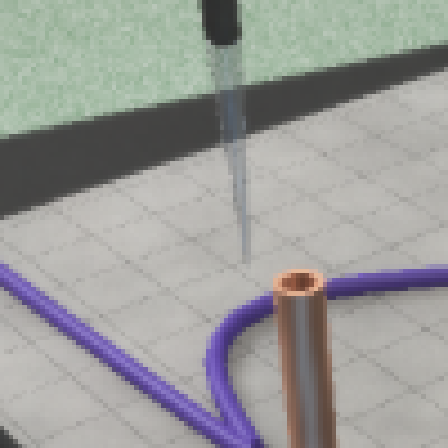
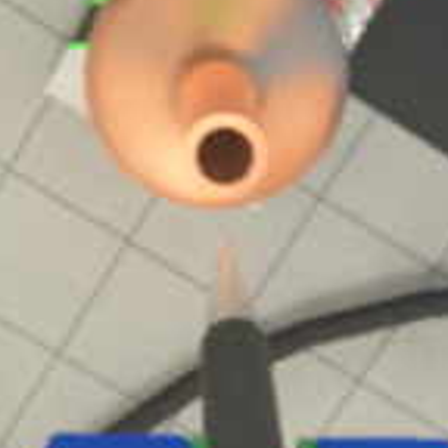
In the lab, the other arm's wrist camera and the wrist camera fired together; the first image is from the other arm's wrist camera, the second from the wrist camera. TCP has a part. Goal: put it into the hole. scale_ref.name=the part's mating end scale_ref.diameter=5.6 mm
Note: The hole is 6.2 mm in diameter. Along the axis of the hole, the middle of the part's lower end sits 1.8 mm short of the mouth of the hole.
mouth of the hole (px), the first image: [298, 282]
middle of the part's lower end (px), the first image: [248, 264]
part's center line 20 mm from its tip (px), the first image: [236, 154]
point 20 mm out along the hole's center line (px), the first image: [288, 172]
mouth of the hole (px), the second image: [224, 156]
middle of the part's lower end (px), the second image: [224, 244]
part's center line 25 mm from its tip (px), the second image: [230, 305]
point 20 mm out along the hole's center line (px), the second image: [229, 195]
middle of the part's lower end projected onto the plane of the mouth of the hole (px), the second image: [224, 240]
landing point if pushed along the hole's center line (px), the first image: [249, 274]
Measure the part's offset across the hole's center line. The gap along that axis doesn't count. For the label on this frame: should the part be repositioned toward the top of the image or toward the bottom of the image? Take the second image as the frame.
Top
